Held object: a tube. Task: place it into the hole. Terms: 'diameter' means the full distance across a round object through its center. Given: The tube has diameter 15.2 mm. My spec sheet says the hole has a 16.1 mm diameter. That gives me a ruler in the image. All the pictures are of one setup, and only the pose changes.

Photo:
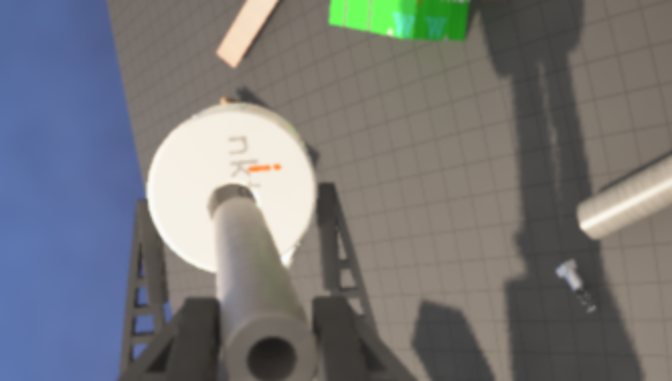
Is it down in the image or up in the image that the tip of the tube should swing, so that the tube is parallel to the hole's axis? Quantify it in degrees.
1 deg up
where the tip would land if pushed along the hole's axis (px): (243, 204)

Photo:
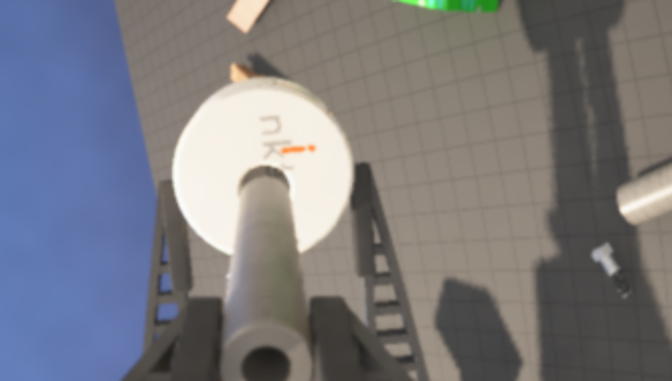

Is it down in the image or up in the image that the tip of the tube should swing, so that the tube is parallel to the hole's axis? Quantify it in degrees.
0 deg
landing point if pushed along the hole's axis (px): (265, 190)

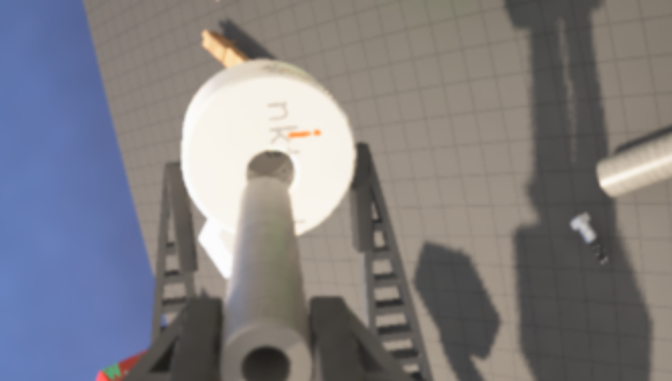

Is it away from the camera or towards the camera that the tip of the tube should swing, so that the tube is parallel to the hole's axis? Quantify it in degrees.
6 deg towards
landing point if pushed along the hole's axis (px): (258, 178)

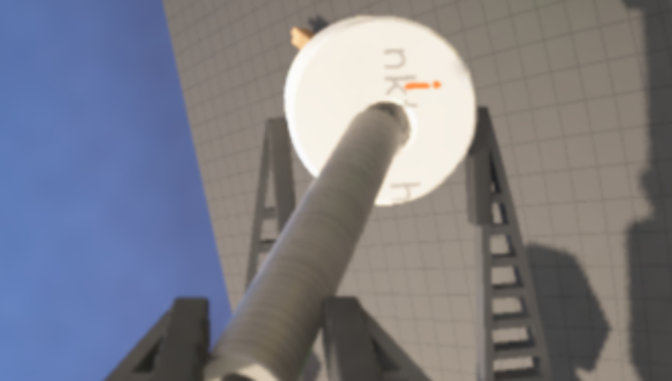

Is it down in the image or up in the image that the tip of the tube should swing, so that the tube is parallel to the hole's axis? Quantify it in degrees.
15 deg down
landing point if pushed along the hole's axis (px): (368, 128)

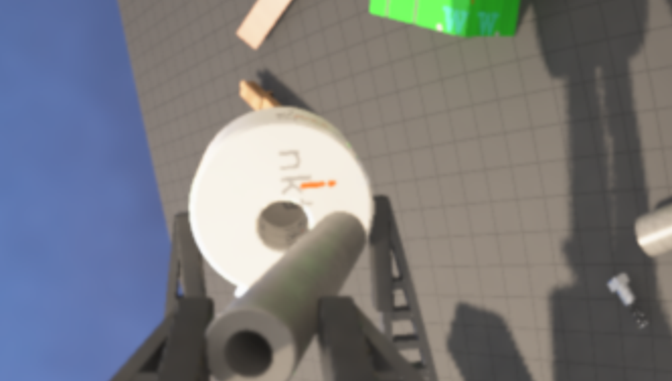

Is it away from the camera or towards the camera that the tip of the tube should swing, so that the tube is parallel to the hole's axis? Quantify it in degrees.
9 deg towards
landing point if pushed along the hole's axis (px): (337, 226)

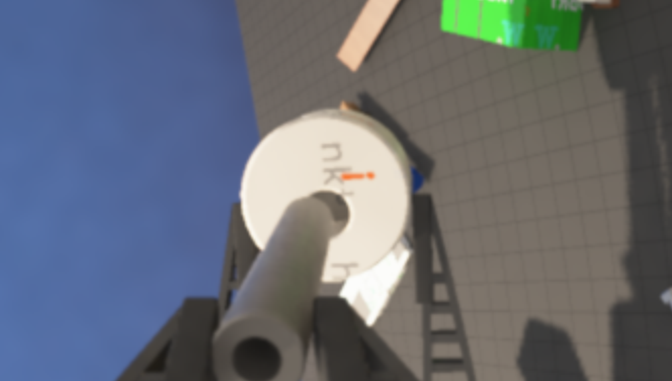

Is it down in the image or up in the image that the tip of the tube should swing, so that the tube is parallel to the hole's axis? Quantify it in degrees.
0 deg
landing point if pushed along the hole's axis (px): (320, 205)

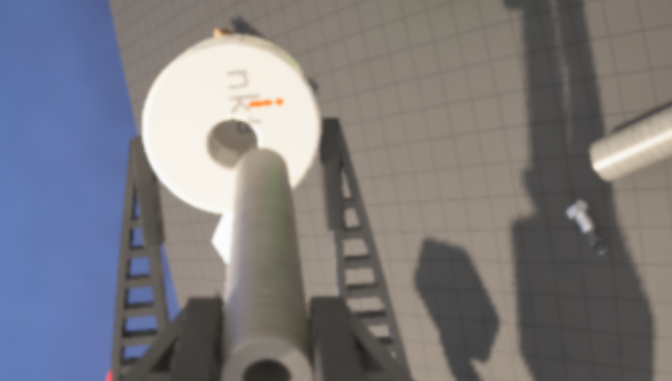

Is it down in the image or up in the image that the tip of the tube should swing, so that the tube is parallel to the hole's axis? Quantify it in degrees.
4 deg down
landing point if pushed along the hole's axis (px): (262, 155)

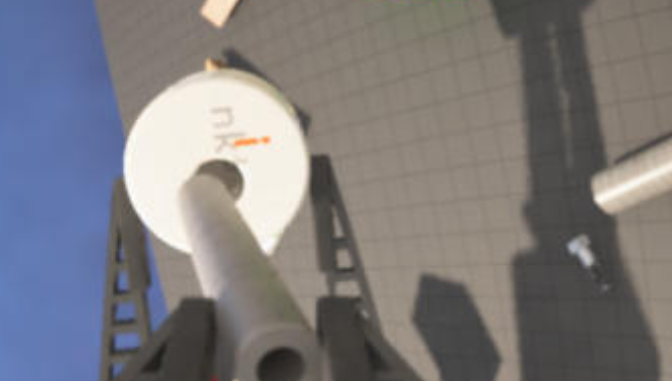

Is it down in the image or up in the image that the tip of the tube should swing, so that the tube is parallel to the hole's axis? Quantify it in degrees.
1 deg down
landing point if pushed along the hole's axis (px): (204, 191)
